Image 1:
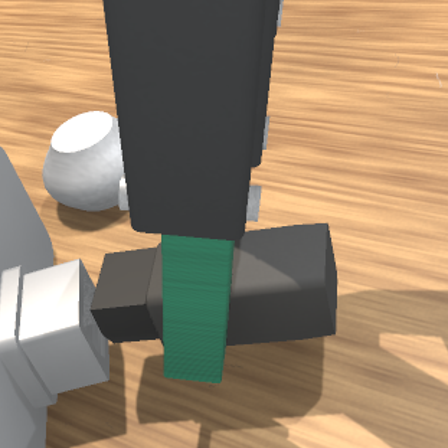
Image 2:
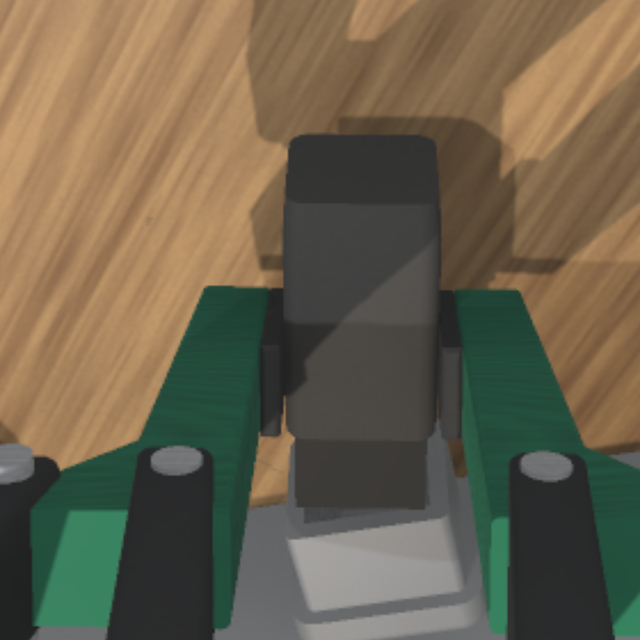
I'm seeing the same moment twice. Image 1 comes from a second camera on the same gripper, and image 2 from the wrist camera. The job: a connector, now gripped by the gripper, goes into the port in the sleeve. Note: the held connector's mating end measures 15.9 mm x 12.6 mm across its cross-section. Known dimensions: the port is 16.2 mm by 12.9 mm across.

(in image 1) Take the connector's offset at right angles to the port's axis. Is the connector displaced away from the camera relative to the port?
No
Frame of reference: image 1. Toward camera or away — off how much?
2 mm toward the camera.
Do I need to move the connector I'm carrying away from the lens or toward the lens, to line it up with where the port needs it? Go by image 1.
I need to move it away from the lens.
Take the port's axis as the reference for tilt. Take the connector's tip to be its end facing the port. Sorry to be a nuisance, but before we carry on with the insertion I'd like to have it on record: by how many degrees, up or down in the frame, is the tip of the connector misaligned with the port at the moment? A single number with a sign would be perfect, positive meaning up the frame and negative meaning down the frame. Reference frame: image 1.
+9°
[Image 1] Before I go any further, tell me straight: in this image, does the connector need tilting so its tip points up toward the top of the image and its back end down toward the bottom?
No
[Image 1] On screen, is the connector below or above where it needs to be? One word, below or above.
above
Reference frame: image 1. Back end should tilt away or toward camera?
away
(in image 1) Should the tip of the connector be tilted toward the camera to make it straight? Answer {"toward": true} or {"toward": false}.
{"toward": true}
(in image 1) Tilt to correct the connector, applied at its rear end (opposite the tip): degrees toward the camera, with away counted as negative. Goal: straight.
-9°
